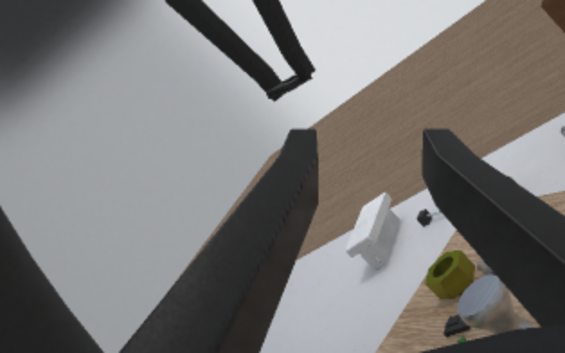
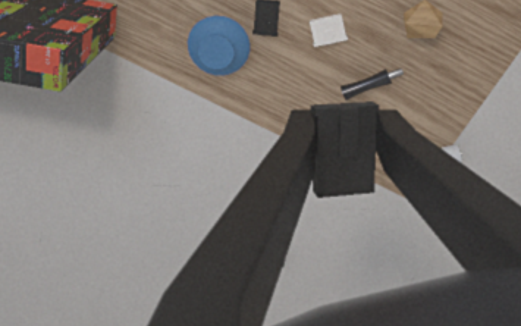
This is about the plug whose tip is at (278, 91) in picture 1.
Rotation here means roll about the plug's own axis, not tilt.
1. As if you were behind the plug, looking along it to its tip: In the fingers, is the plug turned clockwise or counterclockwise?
counterclockwise
